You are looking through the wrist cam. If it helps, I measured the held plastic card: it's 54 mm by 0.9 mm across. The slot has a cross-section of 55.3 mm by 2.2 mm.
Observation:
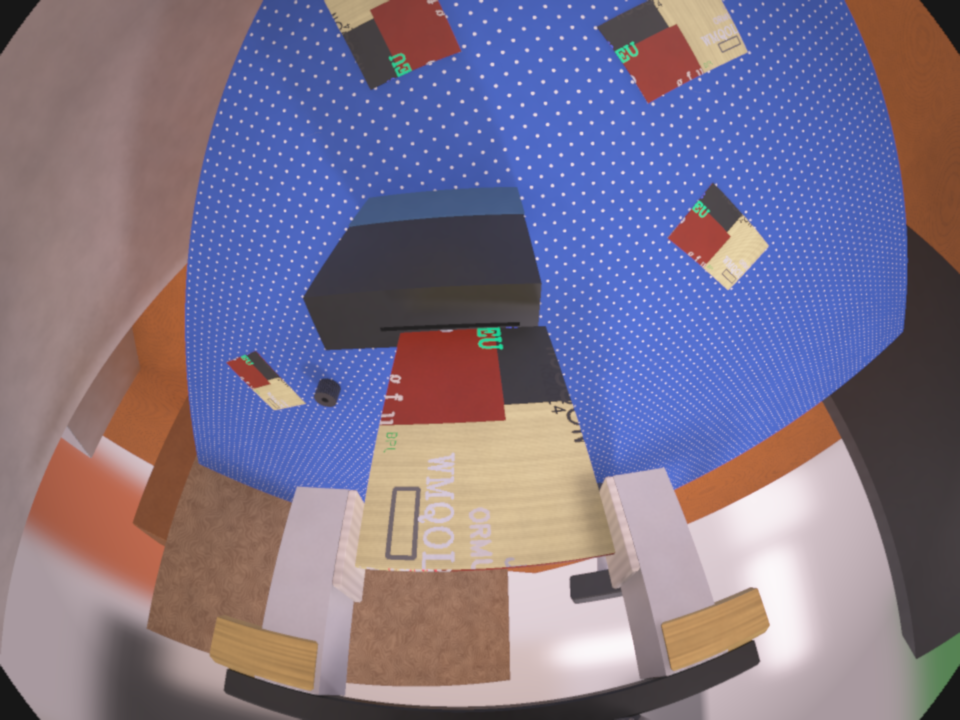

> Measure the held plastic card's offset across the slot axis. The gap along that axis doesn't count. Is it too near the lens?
Yes
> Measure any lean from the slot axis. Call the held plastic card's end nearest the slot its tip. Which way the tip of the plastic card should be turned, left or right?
It should be turned to the right.
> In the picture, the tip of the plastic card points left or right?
left
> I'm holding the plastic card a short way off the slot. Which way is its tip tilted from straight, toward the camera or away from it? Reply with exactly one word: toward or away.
away
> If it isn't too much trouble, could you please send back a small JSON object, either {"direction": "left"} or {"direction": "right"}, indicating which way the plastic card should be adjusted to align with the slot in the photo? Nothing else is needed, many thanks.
{"direction": "left"}
